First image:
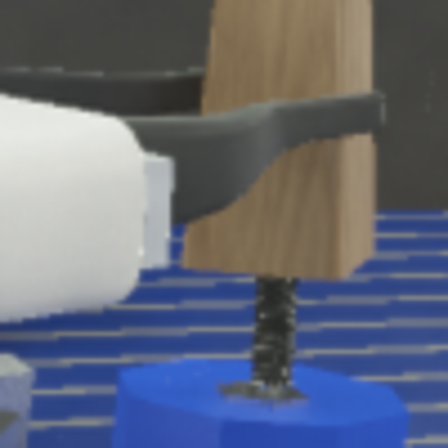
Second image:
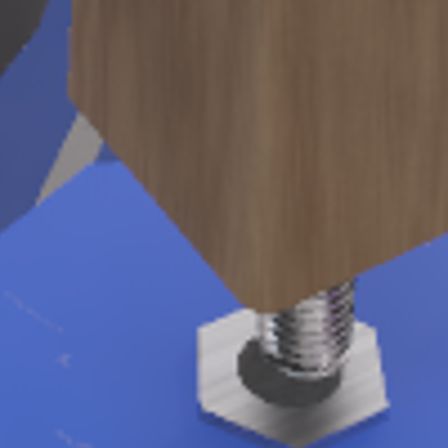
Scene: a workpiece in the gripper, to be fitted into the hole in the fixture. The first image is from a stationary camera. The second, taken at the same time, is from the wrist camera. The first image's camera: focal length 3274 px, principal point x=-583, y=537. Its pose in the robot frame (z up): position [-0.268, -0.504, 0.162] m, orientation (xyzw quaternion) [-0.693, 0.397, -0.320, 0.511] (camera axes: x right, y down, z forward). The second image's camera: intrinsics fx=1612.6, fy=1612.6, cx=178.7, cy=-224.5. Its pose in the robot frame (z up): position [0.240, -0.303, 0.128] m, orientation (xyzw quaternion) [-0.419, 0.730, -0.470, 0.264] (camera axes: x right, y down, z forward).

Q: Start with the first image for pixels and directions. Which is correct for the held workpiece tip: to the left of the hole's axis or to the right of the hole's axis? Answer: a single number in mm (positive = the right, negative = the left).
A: 1.6

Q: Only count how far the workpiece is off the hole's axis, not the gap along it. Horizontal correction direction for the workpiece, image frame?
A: left

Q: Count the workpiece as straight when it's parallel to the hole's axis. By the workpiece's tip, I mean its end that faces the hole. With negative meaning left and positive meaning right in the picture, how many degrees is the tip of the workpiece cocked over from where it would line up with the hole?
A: 3°

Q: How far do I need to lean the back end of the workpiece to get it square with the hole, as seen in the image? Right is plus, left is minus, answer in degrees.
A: 3°

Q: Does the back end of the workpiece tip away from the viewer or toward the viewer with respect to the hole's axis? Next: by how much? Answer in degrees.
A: 1 deg toward

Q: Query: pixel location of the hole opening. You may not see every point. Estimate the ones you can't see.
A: x=261, y=390

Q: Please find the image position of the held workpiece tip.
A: x=271, y=383

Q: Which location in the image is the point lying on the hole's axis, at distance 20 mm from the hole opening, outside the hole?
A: x=273, y=283

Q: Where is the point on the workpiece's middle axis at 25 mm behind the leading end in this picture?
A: x=278, y=249

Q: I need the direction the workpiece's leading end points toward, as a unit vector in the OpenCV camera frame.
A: [0.02, 0.96, 0.28]

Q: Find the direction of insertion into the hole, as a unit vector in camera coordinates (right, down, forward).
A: [-0.04, 0.96, 0.27]

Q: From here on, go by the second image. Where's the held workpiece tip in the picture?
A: x=305, y=343

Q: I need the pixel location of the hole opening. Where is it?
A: x=290, y=366

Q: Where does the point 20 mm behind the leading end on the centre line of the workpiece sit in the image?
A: x=311, y=155

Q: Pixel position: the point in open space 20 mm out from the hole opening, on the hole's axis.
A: x=299, y=170

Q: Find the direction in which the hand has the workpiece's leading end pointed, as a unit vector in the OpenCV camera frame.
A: [0.01, 0.89, 0.46]

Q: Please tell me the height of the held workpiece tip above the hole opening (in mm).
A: 1.5

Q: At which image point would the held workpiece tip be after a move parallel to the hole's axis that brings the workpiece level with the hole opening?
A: x=304, y=357

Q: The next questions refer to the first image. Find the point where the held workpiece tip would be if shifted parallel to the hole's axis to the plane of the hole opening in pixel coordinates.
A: x=270, y=391

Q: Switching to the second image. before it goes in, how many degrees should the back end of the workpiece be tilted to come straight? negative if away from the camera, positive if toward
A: -3°

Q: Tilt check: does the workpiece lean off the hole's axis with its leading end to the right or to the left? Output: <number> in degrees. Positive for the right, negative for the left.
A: 1
